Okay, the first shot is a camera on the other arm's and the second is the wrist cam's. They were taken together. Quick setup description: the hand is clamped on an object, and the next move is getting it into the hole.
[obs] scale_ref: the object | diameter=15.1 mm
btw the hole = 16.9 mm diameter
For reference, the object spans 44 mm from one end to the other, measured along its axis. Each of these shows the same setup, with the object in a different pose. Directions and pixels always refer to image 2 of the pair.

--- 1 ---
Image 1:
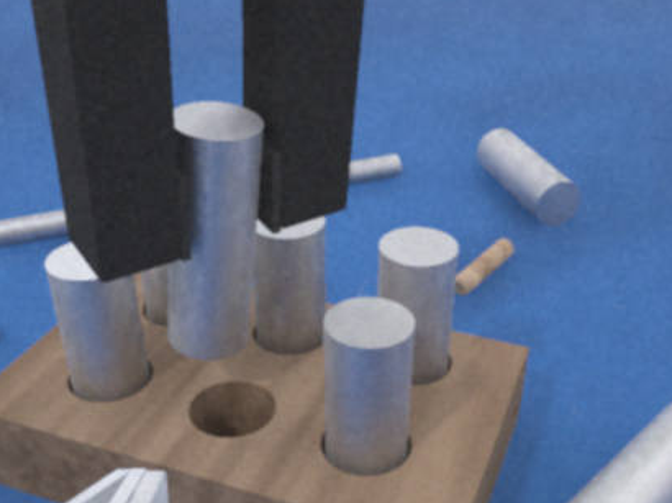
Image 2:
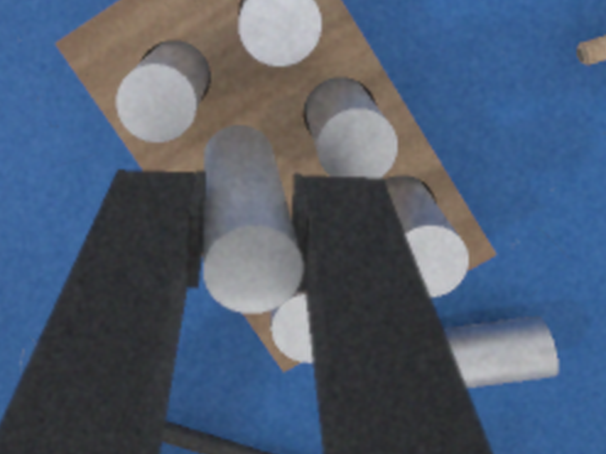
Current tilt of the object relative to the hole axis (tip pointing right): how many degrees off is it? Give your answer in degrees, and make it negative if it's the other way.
-5
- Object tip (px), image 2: (238, 158)

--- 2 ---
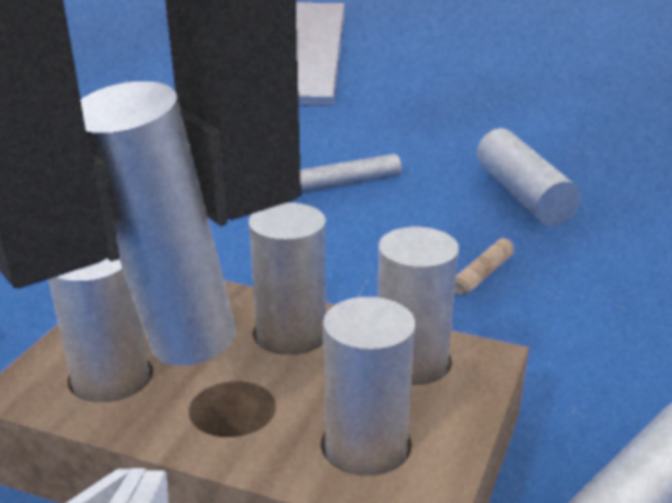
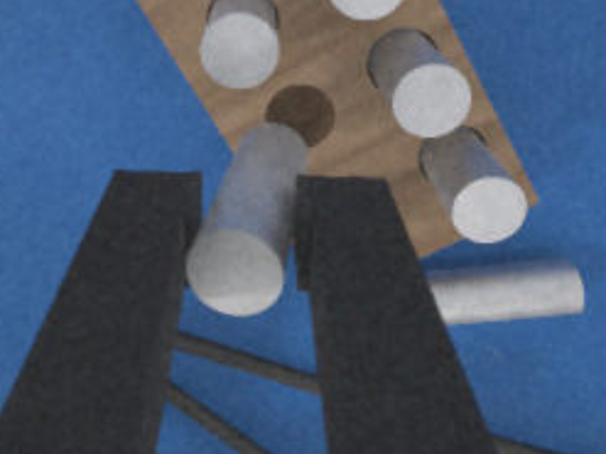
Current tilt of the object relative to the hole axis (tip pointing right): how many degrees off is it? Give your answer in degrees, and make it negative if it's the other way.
9
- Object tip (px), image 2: (272, 155)

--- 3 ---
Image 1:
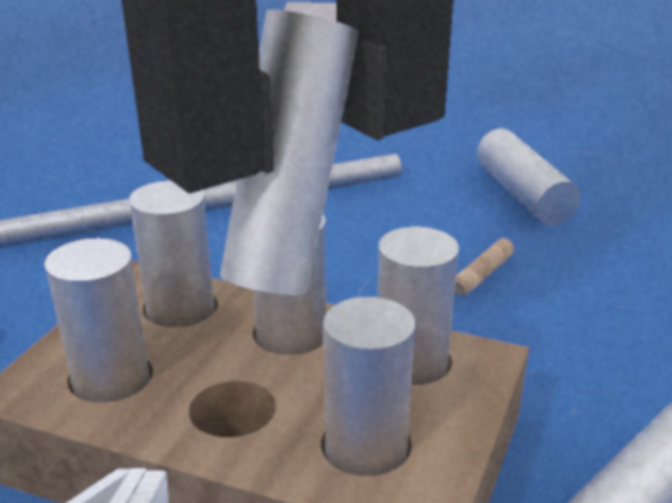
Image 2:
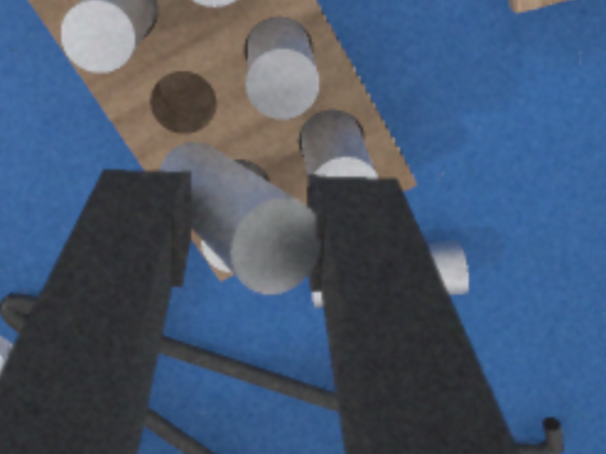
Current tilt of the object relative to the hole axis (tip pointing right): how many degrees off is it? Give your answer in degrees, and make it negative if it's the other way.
-19
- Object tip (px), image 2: (192, 176)

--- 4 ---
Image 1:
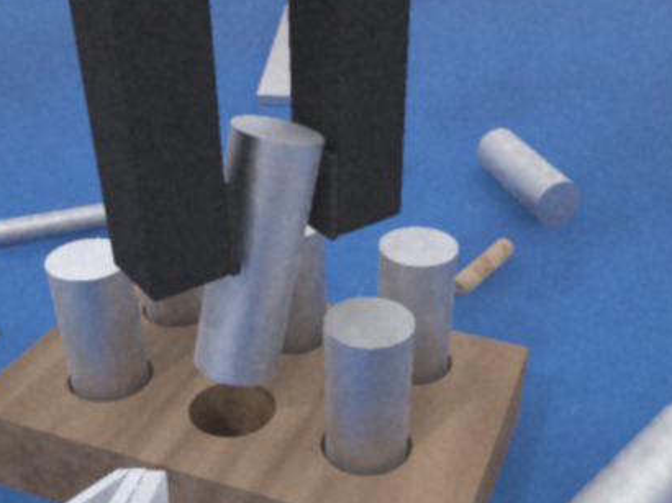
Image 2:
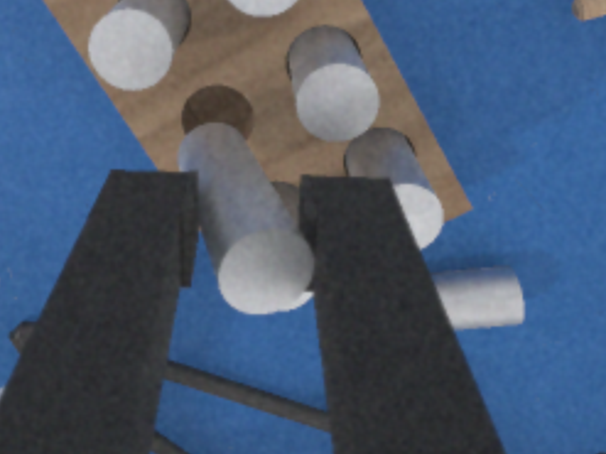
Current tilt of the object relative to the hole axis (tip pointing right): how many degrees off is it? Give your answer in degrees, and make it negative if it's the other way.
-15
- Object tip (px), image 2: (212, 155)

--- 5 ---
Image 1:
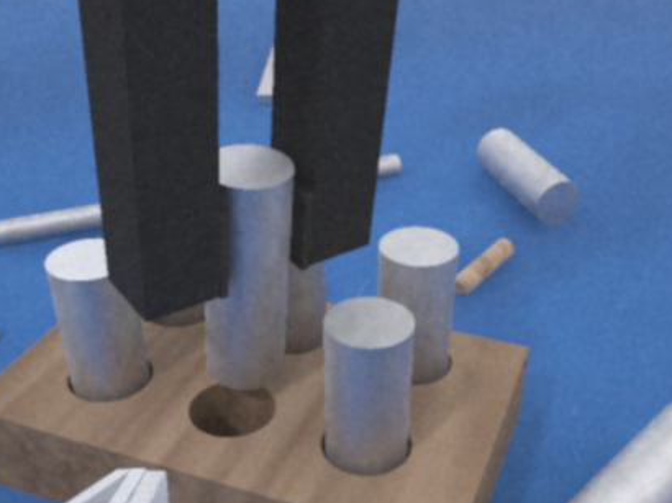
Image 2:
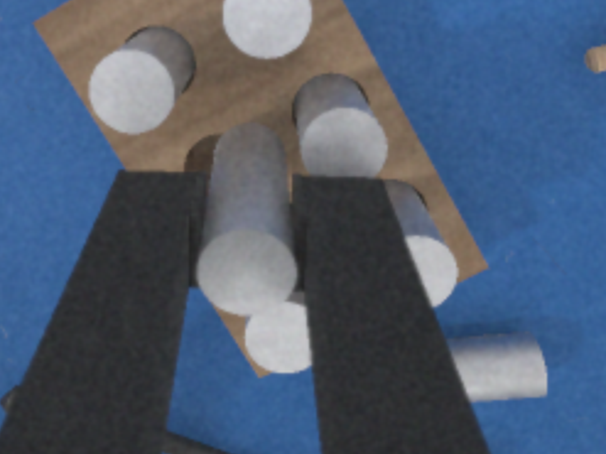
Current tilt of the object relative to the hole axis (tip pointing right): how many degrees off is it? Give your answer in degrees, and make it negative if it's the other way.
-2
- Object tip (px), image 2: (250, 155)

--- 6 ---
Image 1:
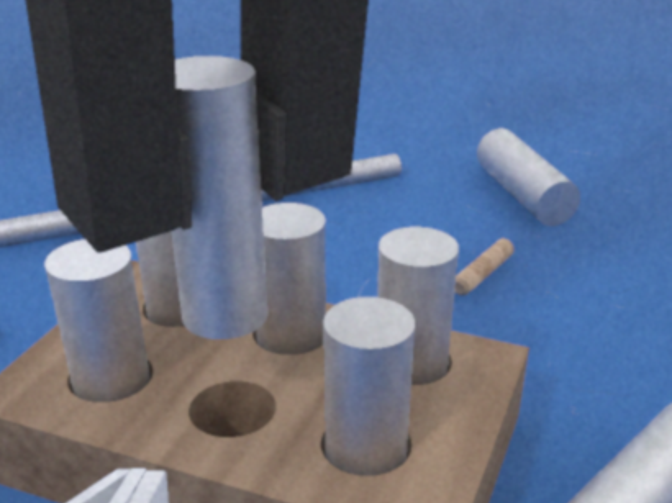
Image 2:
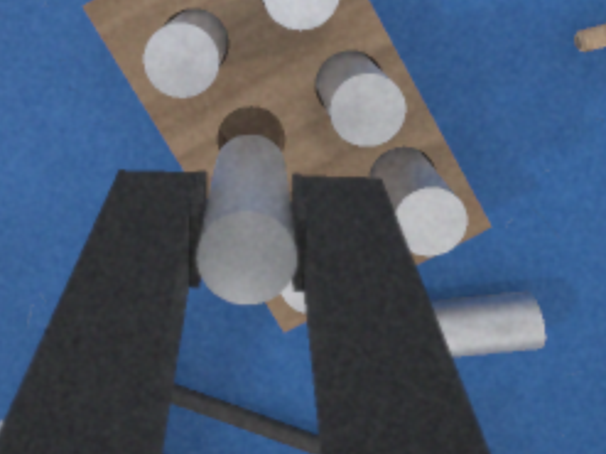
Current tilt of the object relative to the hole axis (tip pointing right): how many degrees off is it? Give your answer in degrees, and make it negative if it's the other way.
0
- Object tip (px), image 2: (250, 168)
